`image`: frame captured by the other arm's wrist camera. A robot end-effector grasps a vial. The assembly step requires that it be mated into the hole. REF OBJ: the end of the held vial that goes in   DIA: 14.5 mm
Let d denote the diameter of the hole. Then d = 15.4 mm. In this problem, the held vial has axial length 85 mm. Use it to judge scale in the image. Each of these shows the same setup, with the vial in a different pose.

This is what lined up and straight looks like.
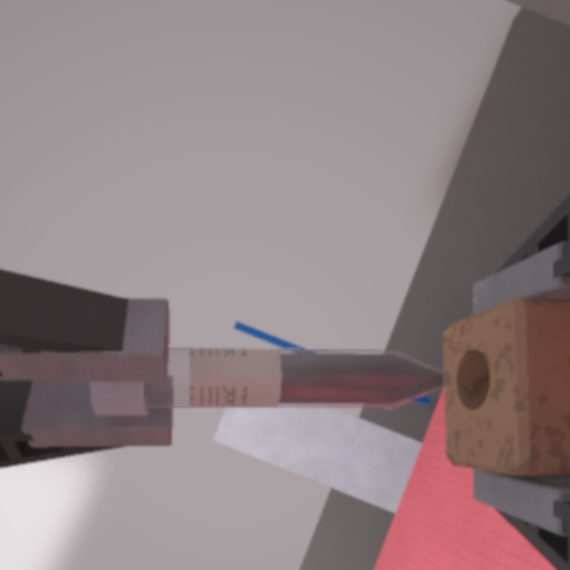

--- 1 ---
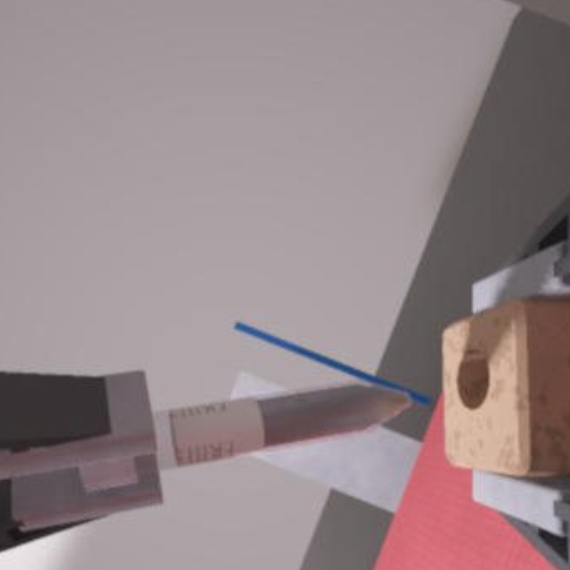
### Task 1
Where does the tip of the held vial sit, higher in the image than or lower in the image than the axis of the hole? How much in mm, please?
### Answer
5.2 mm lower
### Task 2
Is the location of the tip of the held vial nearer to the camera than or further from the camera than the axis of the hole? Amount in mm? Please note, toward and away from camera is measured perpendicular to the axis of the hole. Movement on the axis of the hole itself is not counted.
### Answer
9.5 mm further
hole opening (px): (472, 379)
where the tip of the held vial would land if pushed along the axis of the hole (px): (452, 399)

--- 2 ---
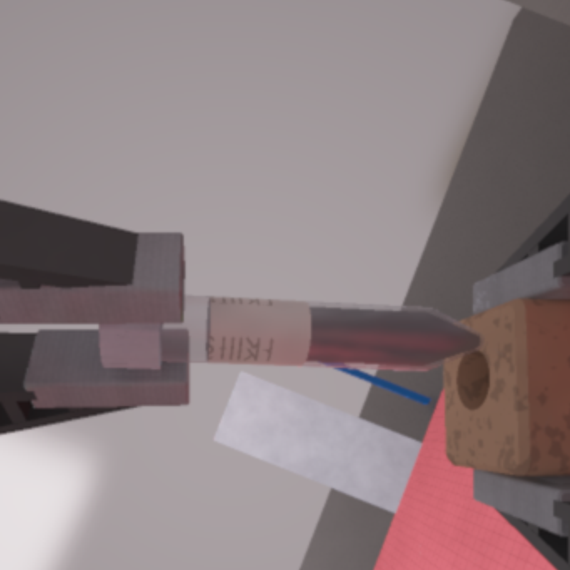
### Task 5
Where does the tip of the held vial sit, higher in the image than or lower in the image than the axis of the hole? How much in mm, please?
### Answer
9.1 mm higher
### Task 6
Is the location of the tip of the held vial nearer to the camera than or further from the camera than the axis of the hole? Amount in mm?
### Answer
8.6 mm nearer
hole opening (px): (472, 379)
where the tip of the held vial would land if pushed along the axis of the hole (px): (494, 341)

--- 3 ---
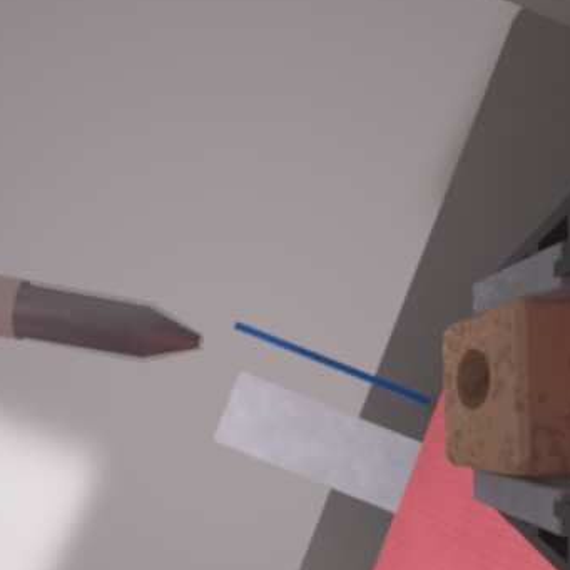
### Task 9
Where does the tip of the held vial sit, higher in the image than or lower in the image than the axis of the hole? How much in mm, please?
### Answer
8.6 mm higher
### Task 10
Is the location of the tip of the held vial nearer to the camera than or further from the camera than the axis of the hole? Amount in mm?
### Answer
0.1 mm nearer
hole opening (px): (472, 379)
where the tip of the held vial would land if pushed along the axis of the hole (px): (474, 345)

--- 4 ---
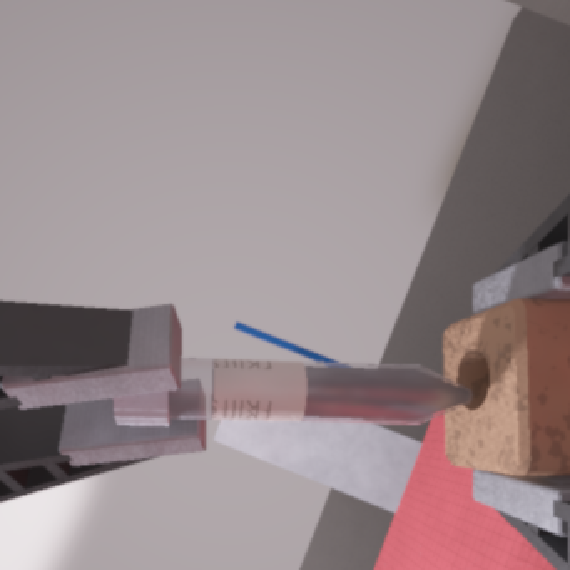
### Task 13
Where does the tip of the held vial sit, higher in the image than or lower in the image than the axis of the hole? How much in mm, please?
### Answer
4.2 mm lower
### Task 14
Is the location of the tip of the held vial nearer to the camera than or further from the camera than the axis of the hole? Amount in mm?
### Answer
2.1 mm nearer
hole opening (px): (472, 379)
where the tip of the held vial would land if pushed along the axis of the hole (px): (476, 396)

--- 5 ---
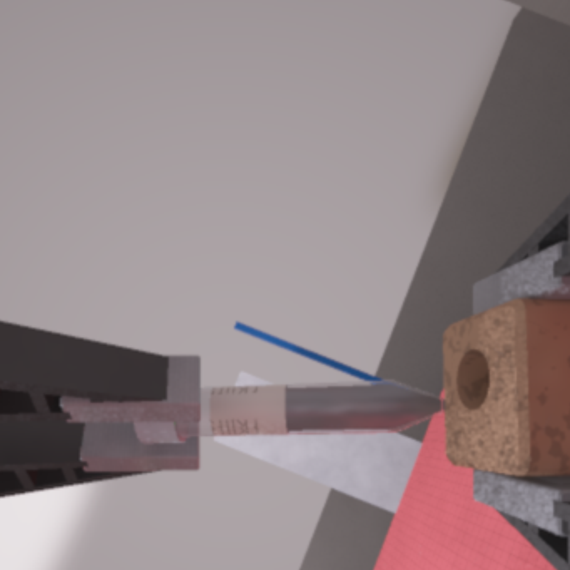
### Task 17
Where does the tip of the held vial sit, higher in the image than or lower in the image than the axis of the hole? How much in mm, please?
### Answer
6.7 mm lower
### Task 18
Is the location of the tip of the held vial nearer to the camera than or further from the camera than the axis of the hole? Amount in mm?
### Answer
9.2 mm further
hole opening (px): (472, 379)
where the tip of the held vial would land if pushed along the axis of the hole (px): (453, 405)

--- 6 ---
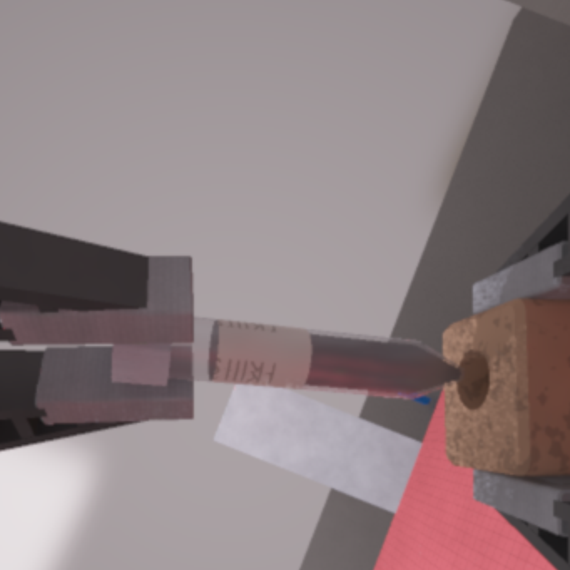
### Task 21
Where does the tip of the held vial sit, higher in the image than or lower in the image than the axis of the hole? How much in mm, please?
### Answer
1.3 mm higher
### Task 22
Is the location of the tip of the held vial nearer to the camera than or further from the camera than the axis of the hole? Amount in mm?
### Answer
1.1 mm further
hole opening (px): (472, 379)
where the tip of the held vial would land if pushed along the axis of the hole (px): (470, 374)

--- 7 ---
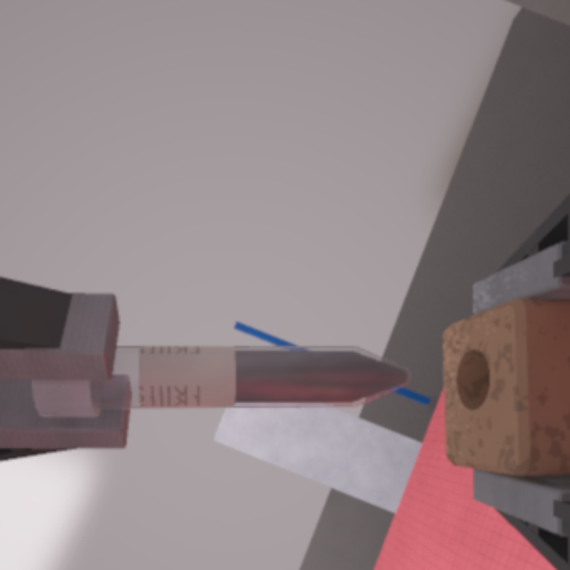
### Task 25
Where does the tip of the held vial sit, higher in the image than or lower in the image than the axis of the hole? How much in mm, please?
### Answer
0.7 mm higher
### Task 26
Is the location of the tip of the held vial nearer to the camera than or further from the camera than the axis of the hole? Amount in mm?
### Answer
4.4 mm nearer
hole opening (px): (472, 379)
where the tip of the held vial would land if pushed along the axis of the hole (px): (482, 377)
